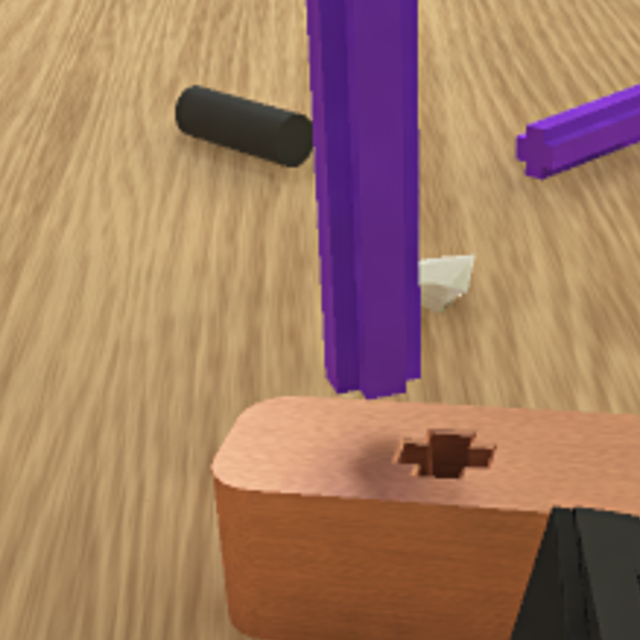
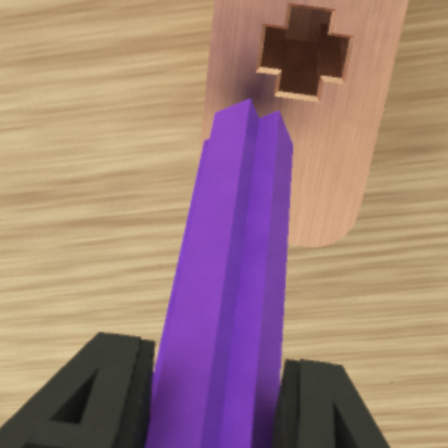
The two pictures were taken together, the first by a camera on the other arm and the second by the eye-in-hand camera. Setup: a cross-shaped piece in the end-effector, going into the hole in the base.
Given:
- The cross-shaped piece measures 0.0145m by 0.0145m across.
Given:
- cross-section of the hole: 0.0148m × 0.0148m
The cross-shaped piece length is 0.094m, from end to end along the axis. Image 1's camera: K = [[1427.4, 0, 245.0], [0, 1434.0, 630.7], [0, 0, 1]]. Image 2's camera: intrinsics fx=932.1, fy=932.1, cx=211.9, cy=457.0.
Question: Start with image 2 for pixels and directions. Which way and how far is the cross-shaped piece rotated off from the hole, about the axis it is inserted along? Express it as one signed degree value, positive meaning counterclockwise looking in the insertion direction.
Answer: +30°
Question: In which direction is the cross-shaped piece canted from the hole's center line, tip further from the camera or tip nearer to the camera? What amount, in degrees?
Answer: 0°
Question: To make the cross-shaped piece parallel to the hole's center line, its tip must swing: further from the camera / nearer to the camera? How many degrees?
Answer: 0°
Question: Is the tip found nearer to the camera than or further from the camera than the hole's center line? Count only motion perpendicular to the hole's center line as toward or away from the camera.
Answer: Further
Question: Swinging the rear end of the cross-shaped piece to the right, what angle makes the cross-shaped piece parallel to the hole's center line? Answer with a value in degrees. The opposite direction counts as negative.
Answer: 0
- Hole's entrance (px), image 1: (444, 452)
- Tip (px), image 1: (372, 377)
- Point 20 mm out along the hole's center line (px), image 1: (444, 340)
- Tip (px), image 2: (248, 142)
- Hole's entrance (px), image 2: (304, 54)
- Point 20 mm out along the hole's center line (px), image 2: (302, 100)
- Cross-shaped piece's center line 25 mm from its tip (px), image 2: (239, 210)
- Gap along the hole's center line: 9.0 mm
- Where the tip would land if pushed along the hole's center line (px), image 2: (251, 121)
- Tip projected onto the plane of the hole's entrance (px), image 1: (374, 425)
